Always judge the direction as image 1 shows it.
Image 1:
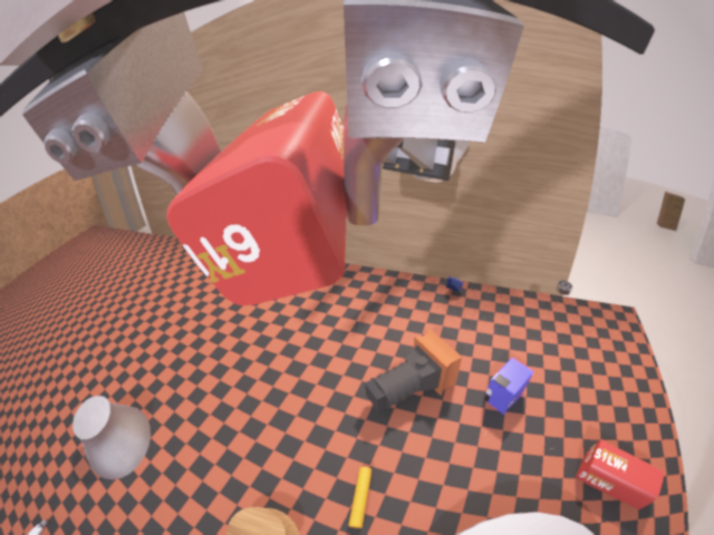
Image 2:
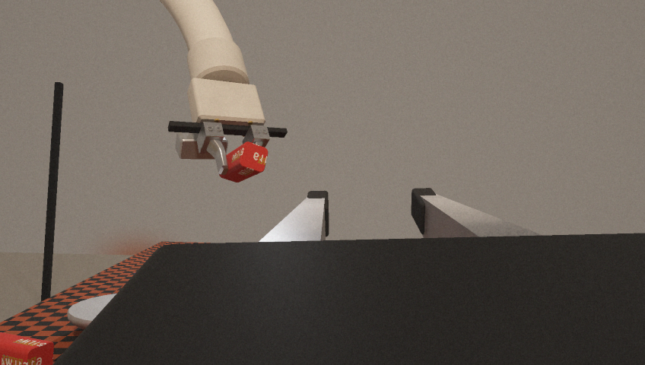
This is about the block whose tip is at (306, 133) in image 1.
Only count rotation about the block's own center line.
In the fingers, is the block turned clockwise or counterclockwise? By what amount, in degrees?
18° counterclockwise
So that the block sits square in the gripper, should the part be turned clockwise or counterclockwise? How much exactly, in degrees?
18° clockwise
